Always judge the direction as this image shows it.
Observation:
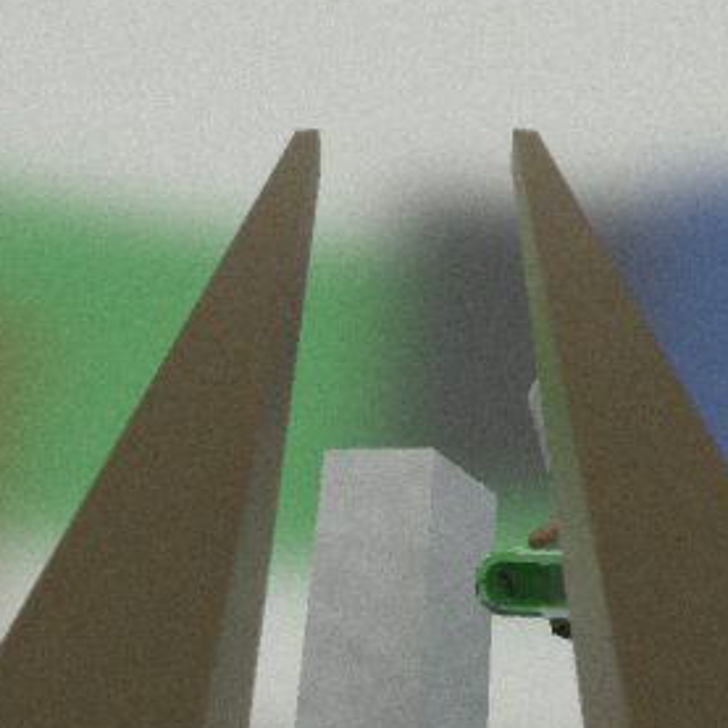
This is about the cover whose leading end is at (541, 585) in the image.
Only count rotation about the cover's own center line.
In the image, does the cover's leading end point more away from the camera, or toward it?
toward
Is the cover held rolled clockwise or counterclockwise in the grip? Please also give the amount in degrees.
clockwise, 17°
